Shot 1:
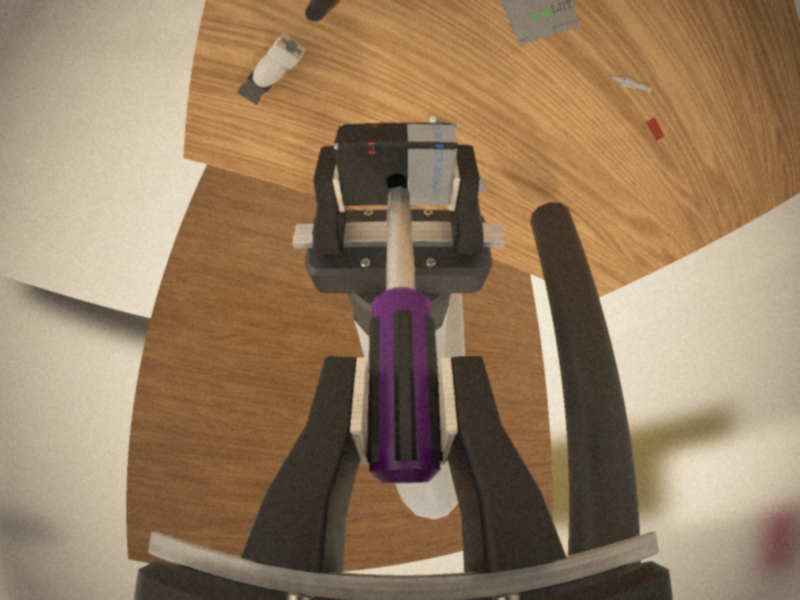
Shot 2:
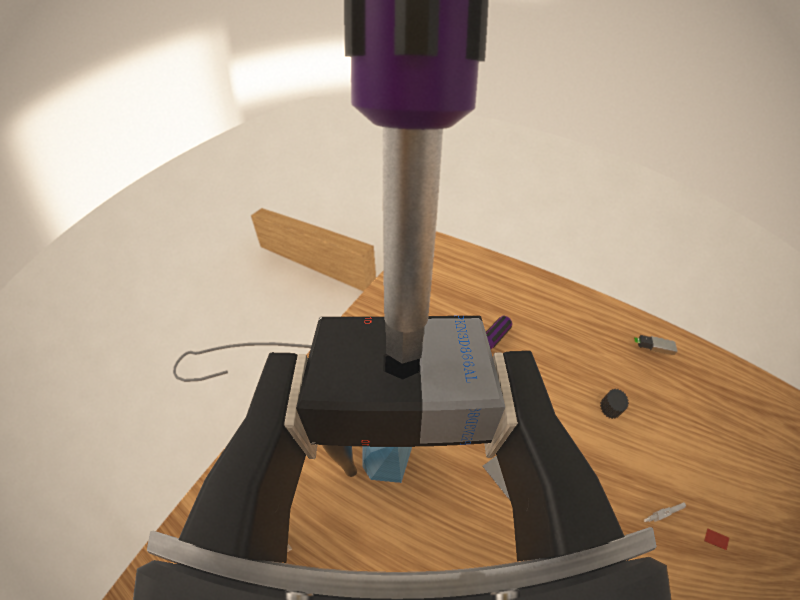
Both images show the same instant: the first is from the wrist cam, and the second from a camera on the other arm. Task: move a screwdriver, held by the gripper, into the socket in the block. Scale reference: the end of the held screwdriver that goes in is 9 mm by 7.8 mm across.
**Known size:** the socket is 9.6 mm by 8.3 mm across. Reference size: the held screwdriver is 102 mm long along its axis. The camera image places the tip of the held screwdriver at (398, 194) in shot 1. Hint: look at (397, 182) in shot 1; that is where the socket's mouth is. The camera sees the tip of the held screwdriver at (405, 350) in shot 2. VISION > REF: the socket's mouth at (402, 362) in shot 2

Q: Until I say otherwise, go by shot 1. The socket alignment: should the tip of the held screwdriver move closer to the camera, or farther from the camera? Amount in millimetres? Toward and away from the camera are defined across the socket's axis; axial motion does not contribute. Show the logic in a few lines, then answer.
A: Shot 1: tip at (398, 194), socket at (397, 182)
Shot 2: tip at (405, 350), socket at (402, 362)
Let g be the gap along the axis, d the offset away from shot 1's camera, and s the offset to the right in shot 1
s ≈ 0.6 mm
In shot 1 it looks 4.4 mm out along the axis: 0.59 g + 0.81 d = 4.4
In shot 2 it looks 2.8 mm out along the axis: 0.68 g - 0.74 d - 0.01 s = 2.8
Solving: g = 5.6 mm, d = 1.4 mm
Final answer: closer, 1.4 mm
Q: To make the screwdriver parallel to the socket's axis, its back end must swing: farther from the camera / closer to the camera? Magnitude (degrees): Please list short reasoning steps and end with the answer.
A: If it were straight, the screwdriver would be seen about 38° from end-on
It's seen about 40° from end-on
Its back end leans 40 - 38 = 2° farther from the camera, so its tip points closer to the camera
Final answer: closer, 2°
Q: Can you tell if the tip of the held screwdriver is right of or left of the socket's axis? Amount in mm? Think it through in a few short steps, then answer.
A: Tip at (398, 194), socket at (397, 182)
Gap along the axis ≈ 5.6 mm
Pushed straight in, it lands at (398, 185)
Its miss has a component of 1.4 px right
Scale that way ≈ 2.48 px/mm
Offset = 1.4 / 2.48 = 0.6 mm
Final answer: right, 0.6 mm
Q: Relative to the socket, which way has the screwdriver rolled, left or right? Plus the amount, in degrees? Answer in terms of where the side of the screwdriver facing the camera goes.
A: right, 9°
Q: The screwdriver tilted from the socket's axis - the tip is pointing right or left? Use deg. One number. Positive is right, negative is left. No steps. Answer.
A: -1
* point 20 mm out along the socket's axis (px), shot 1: (397, 215)
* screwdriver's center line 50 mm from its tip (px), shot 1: (401, 302)
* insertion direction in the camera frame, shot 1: [0.00, -0.83, 0.56]
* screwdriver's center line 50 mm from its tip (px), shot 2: (413, 110)
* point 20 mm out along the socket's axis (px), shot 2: (402, 294)
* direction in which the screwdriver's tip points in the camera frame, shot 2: [-0.02, 0.77, 0.63]
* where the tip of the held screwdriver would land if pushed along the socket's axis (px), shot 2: (404, 366)
